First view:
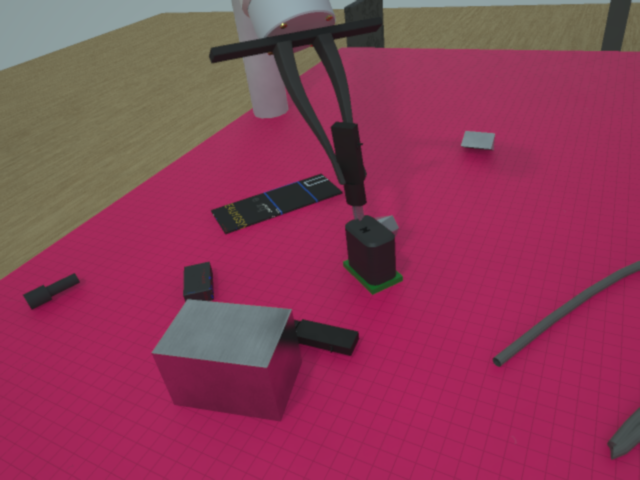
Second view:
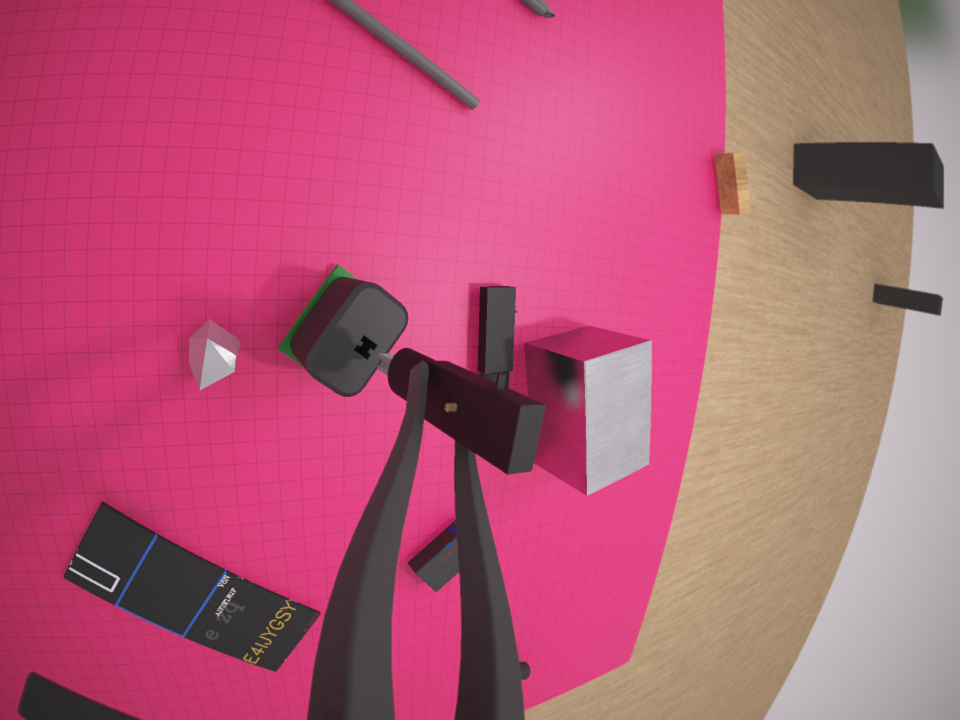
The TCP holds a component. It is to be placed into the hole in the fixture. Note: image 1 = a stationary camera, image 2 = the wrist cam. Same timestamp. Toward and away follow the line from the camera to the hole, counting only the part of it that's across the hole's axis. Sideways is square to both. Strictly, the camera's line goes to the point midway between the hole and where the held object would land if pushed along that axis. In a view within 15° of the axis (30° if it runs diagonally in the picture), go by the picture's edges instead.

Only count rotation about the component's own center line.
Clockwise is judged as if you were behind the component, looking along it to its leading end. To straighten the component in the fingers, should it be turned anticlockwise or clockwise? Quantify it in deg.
clockwise, 31 degrees
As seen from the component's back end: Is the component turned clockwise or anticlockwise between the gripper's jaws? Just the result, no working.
anticlockwise
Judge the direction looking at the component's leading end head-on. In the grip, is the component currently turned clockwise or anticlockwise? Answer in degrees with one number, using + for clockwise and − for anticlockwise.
+31
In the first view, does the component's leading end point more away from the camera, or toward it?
away
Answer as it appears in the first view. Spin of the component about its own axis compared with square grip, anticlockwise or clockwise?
anticlockwise
